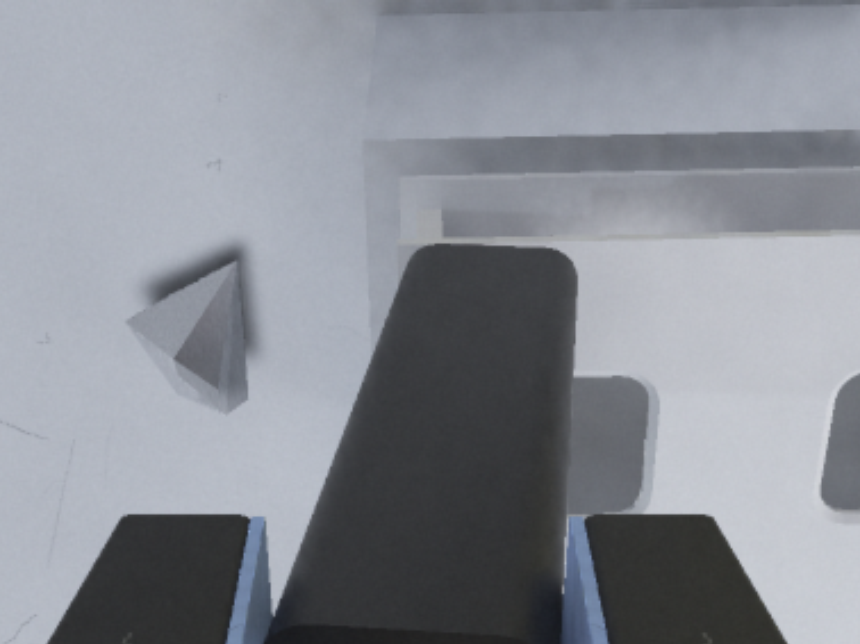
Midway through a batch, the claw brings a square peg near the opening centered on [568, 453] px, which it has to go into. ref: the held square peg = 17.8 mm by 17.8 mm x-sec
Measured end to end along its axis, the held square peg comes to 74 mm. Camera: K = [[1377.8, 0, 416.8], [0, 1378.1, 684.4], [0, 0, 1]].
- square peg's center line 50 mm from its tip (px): (443, 564)
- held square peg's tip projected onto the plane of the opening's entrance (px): (486, 308)
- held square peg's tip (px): (489, 330)
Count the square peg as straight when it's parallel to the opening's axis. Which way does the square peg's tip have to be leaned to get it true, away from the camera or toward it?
Toward
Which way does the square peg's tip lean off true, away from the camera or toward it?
Away
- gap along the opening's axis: 6.3 mm
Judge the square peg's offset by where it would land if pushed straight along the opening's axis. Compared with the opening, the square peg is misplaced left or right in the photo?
Left
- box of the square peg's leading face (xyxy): [404, 242, 580, 414]
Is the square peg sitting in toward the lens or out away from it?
in
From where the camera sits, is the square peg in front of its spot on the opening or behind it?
in front
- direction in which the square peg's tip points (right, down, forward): [0.11, -0.56, 0.82]
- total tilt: 6.6°
